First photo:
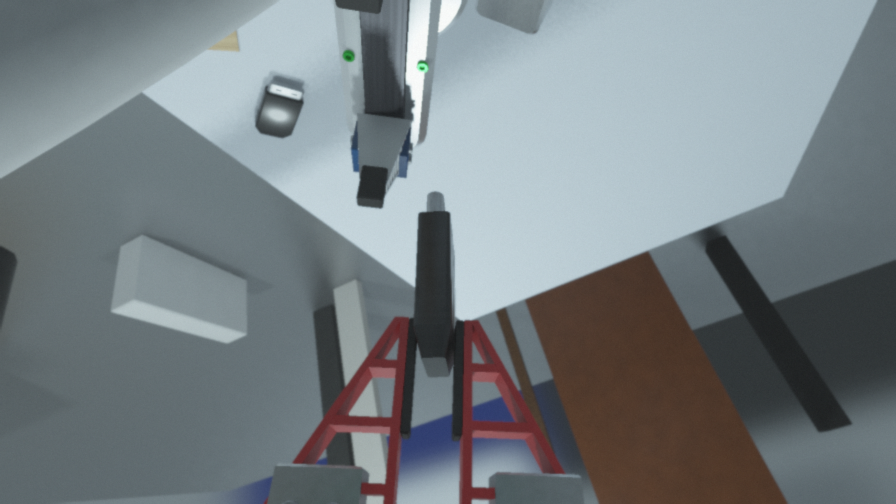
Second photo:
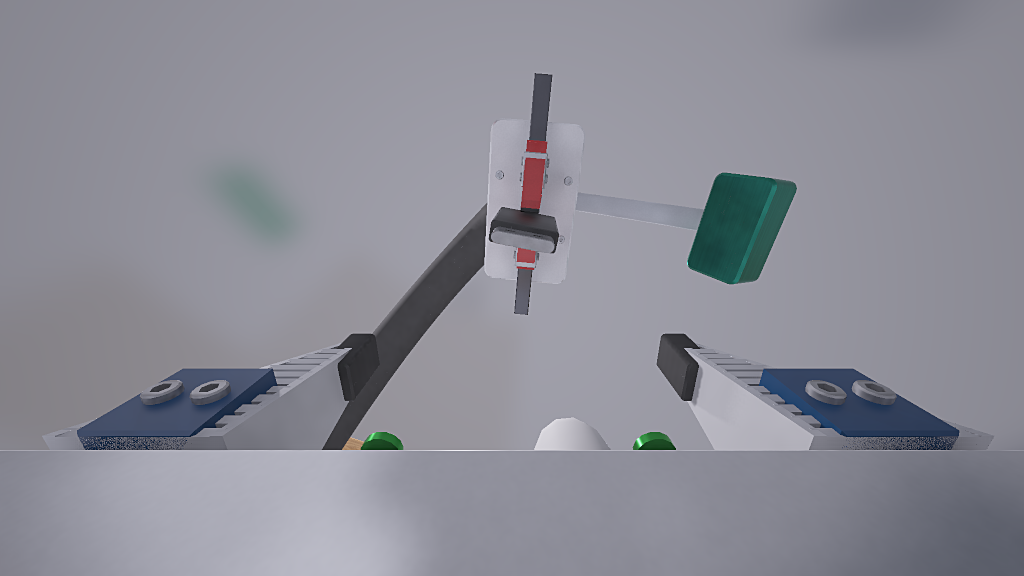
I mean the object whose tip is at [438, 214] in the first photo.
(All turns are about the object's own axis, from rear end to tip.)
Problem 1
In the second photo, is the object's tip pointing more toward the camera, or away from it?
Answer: Toward
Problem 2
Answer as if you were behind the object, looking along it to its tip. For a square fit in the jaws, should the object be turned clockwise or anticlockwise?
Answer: Clockwise
